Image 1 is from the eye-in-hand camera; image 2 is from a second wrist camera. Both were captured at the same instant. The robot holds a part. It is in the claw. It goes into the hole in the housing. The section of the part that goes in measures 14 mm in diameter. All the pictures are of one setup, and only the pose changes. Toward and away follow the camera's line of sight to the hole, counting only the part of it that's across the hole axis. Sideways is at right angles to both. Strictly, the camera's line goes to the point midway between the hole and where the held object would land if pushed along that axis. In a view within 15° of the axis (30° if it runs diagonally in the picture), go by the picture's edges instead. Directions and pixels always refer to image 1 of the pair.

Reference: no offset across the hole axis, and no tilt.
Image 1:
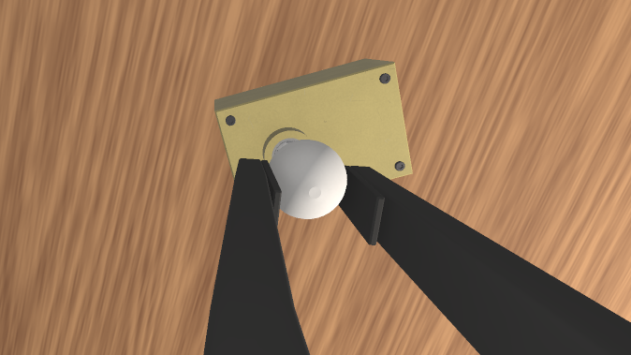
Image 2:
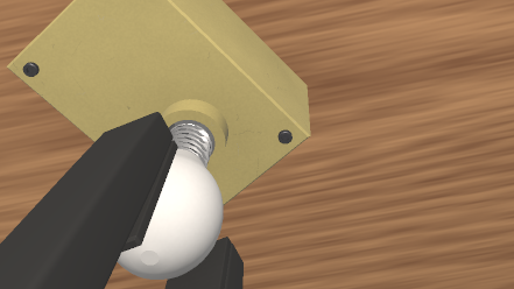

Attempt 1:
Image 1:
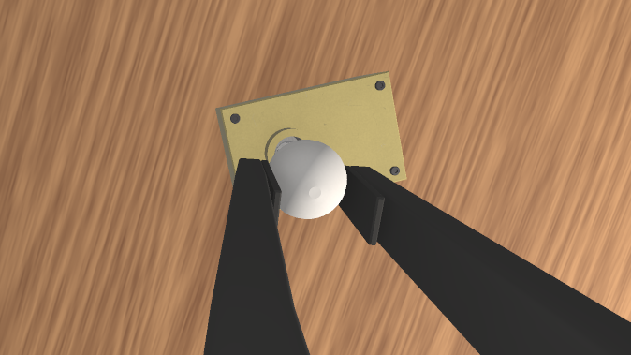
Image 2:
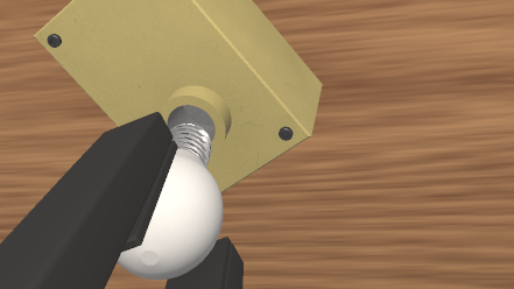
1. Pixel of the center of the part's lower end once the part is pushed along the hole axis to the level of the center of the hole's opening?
(287, 154)
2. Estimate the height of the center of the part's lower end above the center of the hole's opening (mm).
5.4 mm

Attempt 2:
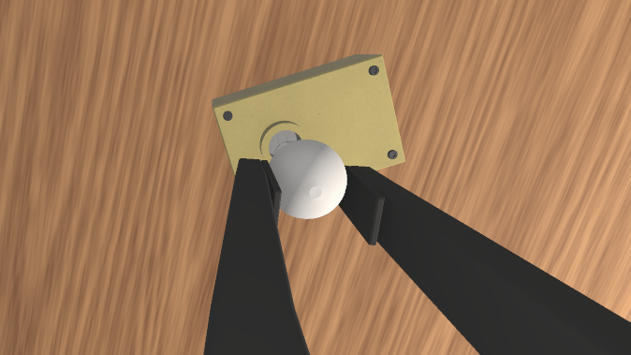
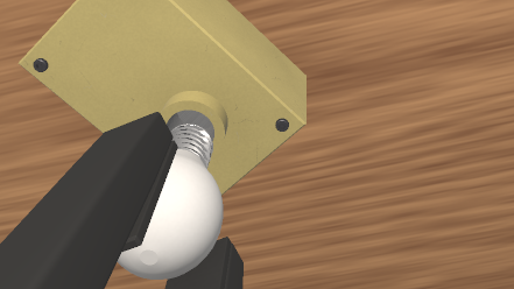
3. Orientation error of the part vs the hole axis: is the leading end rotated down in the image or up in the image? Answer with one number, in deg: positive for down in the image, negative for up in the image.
-1
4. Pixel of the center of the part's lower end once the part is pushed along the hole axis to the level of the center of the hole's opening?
(285, 151)
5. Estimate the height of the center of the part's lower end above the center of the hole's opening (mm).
8.0 mm

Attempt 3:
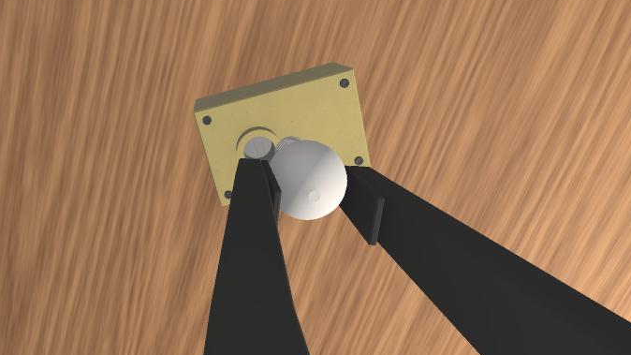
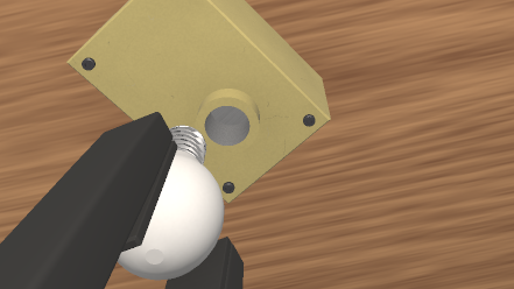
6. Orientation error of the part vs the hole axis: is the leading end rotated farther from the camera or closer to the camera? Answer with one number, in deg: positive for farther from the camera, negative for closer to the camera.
-2
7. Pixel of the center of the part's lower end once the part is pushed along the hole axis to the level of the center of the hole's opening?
(282, 137)
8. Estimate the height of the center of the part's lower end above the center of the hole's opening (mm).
22.1 mm
